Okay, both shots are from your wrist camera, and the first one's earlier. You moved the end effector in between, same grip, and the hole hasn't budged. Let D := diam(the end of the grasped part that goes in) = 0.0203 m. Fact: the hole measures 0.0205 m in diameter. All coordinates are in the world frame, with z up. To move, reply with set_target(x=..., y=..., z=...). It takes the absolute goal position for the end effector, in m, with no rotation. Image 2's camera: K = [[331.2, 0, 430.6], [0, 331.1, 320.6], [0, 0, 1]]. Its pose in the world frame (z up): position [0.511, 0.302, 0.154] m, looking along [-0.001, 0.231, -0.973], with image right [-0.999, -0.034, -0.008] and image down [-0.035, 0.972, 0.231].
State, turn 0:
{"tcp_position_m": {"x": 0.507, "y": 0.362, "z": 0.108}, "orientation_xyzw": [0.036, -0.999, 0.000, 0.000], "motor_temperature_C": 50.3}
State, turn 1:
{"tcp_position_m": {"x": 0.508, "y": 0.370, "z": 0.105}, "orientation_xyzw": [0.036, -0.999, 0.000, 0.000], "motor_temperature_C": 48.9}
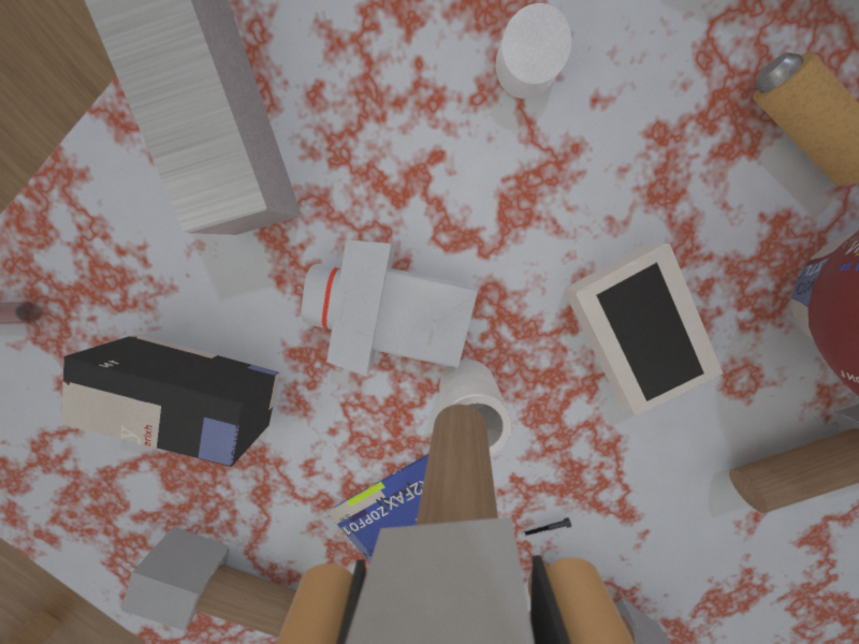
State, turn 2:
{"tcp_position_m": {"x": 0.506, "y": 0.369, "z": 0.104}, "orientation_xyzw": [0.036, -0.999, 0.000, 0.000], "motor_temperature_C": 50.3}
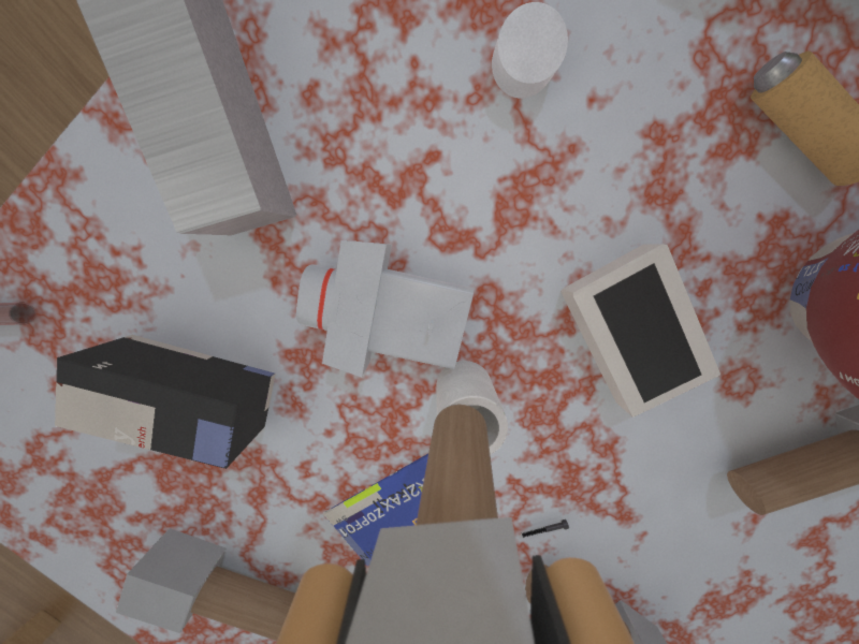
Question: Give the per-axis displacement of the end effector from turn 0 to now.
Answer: {"x": -0.001, "y": 0.007, "z": -0.004}

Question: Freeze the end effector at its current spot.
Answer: set_target(x=0.506, y=0.369, z=0.104)
